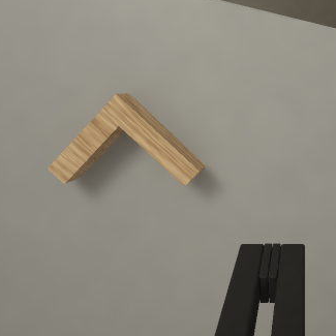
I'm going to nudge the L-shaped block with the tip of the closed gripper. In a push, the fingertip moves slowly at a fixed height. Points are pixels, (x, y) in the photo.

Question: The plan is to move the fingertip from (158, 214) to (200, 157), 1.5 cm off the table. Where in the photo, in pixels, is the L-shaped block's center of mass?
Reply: (127, 141)

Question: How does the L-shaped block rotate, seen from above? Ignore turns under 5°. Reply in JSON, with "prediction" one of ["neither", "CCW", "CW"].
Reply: {"prediction": "CCW"}
